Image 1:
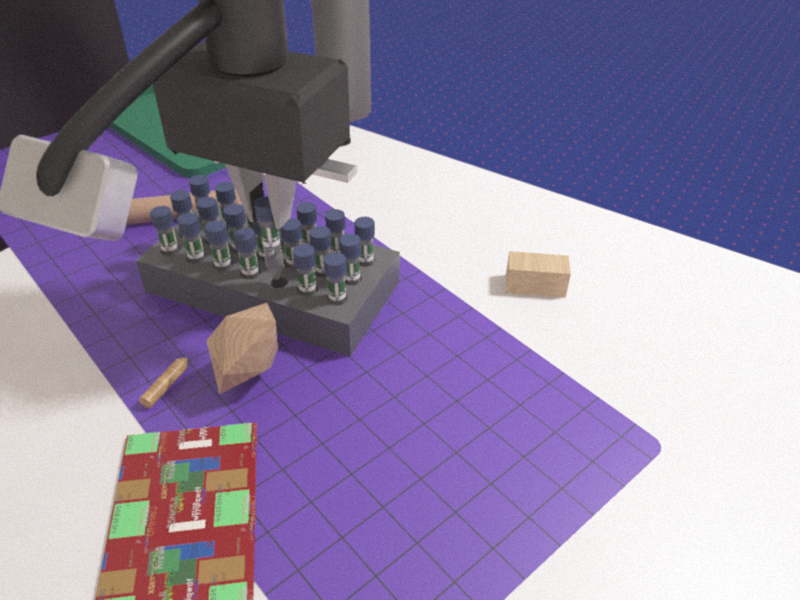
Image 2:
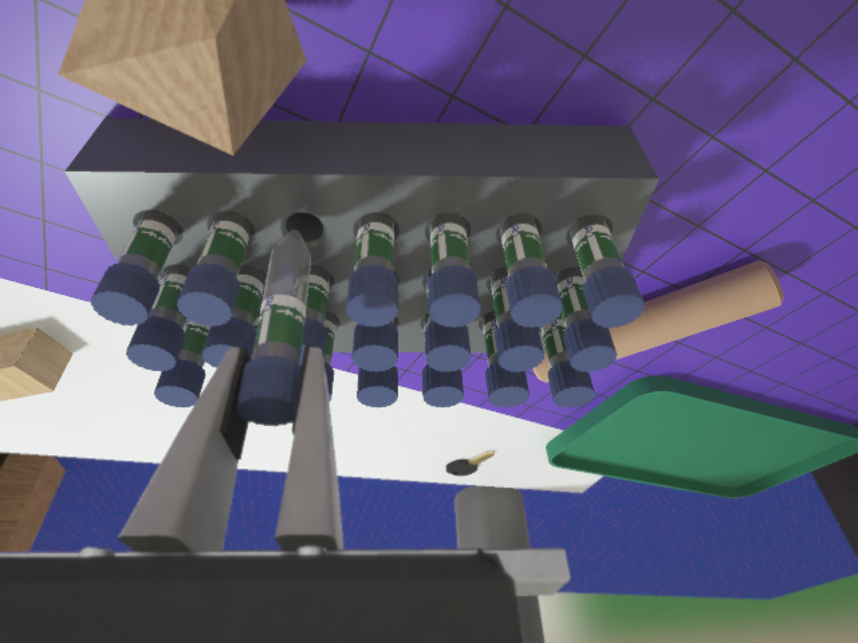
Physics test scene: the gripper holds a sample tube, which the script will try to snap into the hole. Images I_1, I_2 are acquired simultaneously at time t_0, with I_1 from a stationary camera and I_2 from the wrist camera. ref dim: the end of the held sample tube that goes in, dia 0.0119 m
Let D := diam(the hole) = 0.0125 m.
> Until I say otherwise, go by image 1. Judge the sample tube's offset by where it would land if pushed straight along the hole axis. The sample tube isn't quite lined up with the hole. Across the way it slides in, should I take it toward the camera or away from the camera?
away

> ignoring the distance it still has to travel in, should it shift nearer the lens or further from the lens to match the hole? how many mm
further from the lens, 4.2 mm

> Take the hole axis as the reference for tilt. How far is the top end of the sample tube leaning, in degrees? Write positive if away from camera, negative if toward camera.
+2°

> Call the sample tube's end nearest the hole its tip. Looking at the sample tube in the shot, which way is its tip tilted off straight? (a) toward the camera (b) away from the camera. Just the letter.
a
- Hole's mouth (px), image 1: (278, 281)
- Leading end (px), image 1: (276, 278)
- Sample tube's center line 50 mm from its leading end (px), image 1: (267, 218)
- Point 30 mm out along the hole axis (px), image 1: (274, 248)
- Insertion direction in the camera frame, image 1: [-0.01, 0.75, 0.66]
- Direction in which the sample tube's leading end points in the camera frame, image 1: [0.01, 0.78, 0.63]
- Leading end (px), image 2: (294, 233)
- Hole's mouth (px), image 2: (304, 229)
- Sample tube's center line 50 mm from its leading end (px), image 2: (275, 367)
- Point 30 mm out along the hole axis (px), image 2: (291, 297)
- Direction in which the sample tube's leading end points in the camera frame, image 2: [-0.05, -0.78, 0.62]
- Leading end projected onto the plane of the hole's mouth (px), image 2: (297, 220)
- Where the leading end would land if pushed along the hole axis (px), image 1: (277, 285)

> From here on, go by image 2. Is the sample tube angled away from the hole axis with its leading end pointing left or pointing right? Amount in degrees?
Left, 2°
